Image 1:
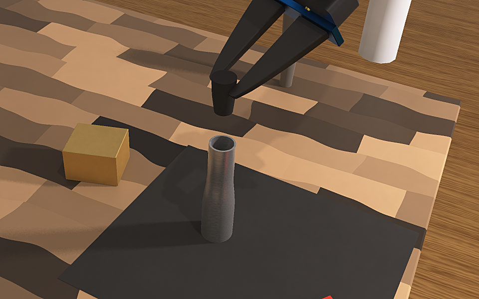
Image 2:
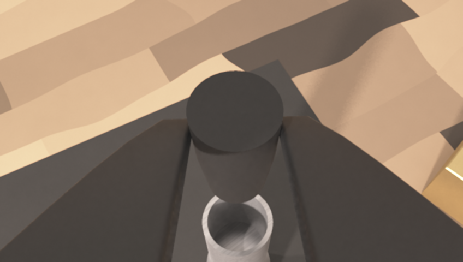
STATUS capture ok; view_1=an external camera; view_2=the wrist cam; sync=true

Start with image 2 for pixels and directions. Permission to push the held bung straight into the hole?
Not yet. Swing the held bung's upper end 2° towards the camera, pivoting on its lower end. Move the held bung 1 mm towards the camera. Then push it straight in.
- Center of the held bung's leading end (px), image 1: (223, 110)
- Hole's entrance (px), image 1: (222, 143)
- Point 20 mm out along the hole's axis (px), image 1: (223, 123)
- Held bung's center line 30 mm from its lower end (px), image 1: (224, 78)
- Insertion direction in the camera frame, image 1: [-0.07, 0.78, 0.62]
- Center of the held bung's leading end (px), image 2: (236, 176)
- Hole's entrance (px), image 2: (237, 221)
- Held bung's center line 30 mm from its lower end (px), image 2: (234, 113)
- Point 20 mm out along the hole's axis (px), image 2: (237, 199)
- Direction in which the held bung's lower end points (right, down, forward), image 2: [0.02, 0.52, 0.86]
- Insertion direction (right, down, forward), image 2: [0.02, 0.48, 0.88]
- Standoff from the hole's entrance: 33 mm
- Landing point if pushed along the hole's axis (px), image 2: (237, 217)
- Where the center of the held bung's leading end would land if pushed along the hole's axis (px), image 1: (221, 143)
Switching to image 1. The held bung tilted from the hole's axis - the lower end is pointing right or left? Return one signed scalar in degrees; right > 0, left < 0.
2
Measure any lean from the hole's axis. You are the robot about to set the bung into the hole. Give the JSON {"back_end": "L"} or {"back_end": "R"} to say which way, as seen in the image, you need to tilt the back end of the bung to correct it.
{"back_end": "R"}
